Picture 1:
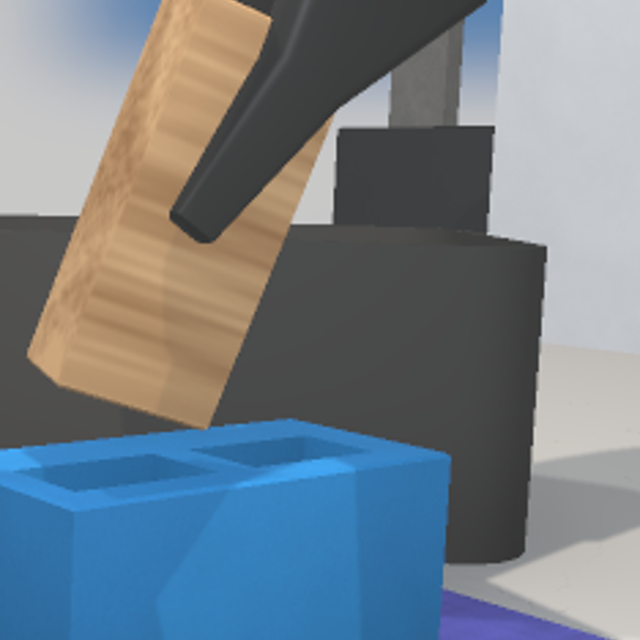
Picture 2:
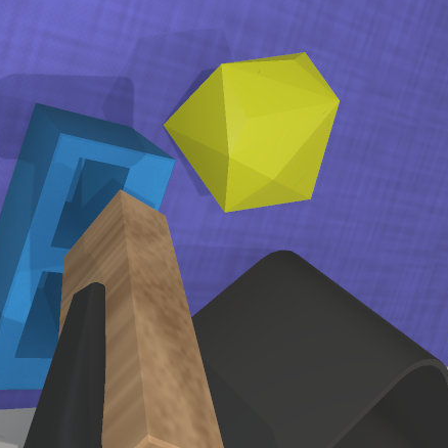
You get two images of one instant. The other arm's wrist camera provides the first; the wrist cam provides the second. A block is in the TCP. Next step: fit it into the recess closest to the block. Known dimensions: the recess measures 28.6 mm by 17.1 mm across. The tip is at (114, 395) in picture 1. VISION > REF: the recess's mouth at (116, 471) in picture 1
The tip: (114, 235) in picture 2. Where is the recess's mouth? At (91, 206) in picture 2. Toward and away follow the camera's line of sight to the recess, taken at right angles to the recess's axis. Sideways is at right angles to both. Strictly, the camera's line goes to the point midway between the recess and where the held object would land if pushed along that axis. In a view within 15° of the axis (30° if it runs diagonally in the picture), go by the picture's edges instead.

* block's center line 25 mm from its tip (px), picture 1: (171, 251)
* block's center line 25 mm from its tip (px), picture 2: (120, 306)
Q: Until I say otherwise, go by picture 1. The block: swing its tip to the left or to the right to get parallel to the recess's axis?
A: right
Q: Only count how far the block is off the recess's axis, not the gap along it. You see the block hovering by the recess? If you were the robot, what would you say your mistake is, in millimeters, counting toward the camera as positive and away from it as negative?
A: -5.4 mm
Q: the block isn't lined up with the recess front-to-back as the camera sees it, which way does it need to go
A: forward, toward the camera
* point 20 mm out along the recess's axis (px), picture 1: (120, 347)
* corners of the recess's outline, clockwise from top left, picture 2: (79, 157), (130, 168), (101, 253), (50, 246)
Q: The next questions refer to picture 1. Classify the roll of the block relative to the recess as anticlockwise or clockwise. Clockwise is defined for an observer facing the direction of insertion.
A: clockwise
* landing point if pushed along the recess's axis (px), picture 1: (112, 464)
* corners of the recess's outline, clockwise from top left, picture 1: (12, 470), (152, 453), (219, 472), (74, 491)
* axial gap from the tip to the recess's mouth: 11.5 mm
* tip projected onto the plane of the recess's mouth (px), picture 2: (101, 217)
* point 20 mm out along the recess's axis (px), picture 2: (112, 239)
